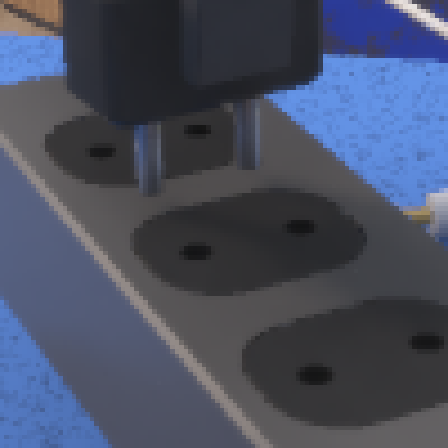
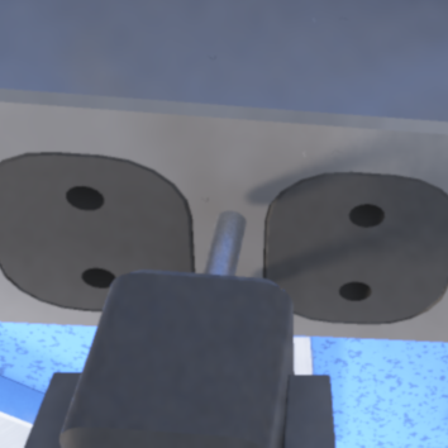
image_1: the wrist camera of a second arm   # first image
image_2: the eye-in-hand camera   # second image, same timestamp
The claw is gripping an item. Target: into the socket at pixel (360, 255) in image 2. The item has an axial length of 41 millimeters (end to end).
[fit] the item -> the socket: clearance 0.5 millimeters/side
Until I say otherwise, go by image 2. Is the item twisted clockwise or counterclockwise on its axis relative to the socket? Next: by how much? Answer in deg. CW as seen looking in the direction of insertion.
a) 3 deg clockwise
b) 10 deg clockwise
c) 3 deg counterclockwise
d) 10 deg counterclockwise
c

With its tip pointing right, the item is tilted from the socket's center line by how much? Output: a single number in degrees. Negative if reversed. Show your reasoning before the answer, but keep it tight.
Tip at (235, 259)
20 mm back along its center line: (210, 375)
If it were straight, that would be at (220, 375)
The difference has a component of 10.2 px left
At about 7.46 px/mm, that's 10.2 / 7.46 = 1.4 mm
Its rear end leans asin(1.4 / 20) = 4° that way, so its tip points right
=> 4

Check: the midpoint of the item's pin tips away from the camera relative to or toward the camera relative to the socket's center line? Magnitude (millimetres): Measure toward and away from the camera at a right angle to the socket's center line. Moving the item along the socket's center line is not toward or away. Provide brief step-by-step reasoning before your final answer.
Image 2: tip at (235, 259), socket at (360, 255)
Image 1: tip at (200, 179), socket at (249, 239)
Let g be the gap along the axis, d the offset away from image 2's camera, and s the offset to the right in image 2
s ≈ -19.1 mm
In image 2 it looks 0.5 mm out along the axis: 0.79 g + 0.62 d + 0.05 s = 0.5
In image 1 it looks 10.4 mm out along the axis: 0.87 g - 0.22 d - 0.44 s = 10.4
Solving: g = 2.2 mm, d = -0.4 mm
=> Toward, 0.4 mm

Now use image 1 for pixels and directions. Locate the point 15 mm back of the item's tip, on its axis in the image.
(196, 98)

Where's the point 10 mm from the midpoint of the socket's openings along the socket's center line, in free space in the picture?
(248, 185)

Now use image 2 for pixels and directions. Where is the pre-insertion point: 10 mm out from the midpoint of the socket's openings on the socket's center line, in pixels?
(360, 308)

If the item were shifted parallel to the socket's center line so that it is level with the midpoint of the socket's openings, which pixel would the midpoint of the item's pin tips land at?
(237, 247)

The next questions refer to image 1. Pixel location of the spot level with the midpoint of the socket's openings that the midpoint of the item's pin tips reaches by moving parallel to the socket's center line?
(201, 190)

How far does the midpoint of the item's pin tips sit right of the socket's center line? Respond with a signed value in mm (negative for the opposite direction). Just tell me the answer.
-7.9

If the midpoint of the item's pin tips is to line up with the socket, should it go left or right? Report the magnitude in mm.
Right, 7.9 mm

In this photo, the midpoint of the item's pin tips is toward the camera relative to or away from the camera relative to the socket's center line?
Away

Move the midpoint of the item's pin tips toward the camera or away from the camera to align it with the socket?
Toward
